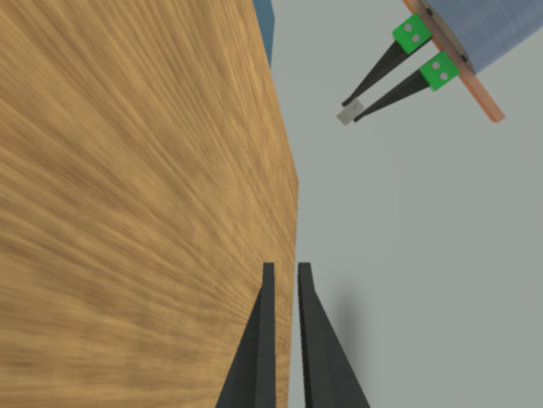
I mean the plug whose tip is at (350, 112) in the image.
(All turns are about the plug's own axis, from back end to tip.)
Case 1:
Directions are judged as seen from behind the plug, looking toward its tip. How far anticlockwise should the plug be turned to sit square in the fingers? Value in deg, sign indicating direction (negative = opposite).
+5.8

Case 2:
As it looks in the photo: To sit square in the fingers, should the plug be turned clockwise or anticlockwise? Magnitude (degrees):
clockwise, 5.8°

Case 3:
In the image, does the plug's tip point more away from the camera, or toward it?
toward
